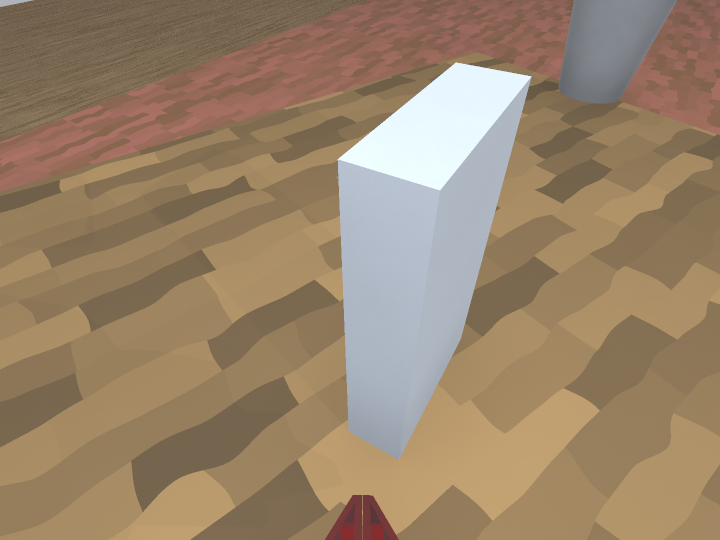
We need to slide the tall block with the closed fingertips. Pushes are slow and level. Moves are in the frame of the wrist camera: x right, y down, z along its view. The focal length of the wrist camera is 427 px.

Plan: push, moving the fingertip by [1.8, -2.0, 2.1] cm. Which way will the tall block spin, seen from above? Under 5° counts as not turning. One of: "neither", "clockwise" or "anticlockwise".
anticlockwise
